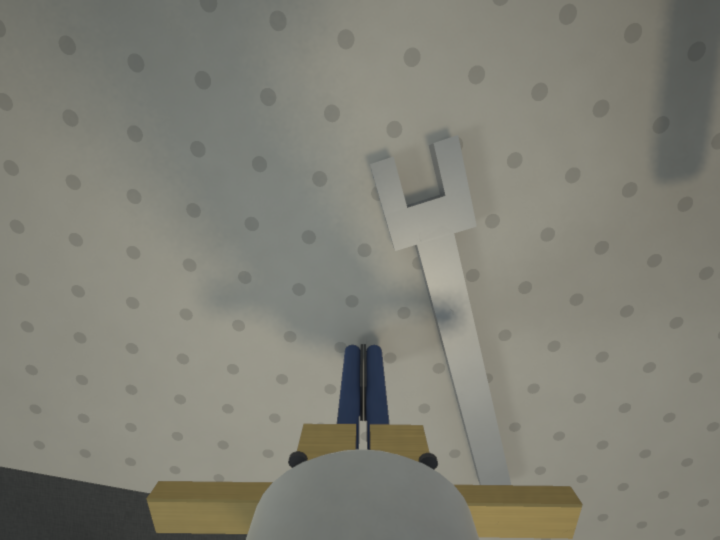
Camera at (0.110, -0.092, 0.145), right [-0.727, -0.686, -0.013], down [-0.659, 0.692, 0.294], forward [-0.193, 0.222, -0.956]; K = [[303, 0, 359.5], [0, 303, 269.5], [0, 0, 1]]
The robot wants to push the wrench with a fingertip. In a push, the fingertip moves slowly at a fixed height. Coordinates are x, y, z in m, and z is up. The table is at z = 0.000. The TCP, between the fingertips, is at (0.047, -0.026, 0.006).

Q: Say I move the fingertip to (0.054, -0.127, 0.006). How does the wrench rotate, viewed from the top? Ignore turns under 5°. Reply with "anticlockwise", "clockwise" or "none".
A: clockwise

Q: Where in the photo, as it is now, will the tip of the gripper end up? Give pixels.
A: (508, 209)
